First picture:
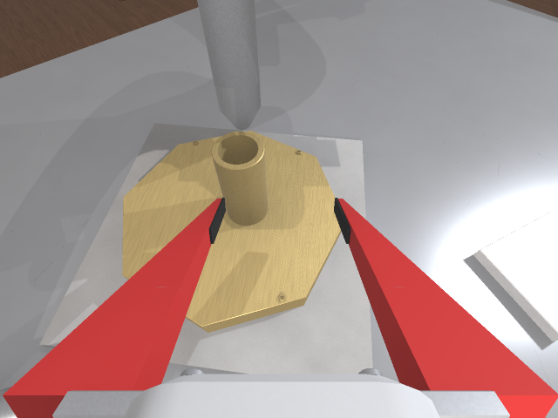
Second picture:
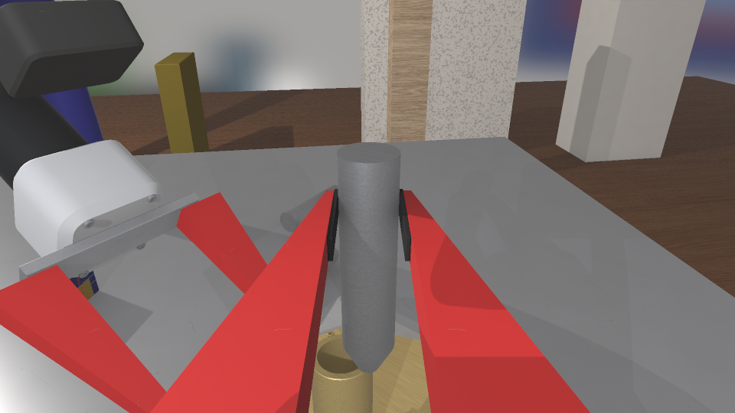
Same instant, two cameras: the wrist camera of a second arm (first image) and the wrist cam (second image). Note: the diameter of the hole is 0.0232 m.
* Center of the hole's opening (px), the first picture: (237, 149)
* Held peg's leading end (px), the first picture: (242, 124)
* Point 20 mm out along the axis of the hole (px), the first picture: (233, 121)
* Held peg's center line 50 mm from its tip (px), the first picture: (230, 35)
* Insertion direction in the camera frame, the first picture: [0.00, 0.55, 0.84]
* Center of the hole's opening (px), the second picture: (341, 355)
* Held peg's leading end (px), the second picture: (368, 365)
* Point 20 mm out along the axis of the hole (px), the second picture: (340, 322)
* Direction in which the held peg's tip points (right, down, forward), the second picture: [0.00, 0.90, 0.44]
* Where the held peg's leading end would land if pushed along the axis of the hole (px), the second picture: (368, 371)
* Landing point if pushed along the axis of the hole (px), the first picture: (243, 129)
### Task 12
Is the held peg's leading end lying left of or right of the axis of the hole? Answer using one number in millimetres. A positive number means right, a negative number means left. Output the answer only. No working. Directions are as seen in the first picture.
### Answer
+5
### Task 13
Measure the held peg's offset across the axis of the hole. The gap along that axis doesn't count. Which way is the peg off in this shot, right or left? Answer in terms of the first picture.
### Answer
It's off to the right.
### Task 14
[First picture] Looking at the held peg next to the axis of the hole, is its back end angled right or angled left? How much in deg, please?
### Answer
0°
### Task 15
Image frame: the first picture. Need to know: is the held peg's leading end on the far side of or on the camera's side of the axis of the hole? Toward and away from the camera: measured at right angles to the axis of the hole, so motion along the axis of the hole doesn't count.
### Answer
Far side
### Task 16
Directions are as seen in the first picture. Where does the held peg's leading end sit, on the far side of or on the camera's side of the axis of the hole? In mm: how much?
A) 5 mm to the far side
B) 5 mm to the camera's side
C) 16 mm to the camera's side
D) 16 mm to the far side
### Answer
D
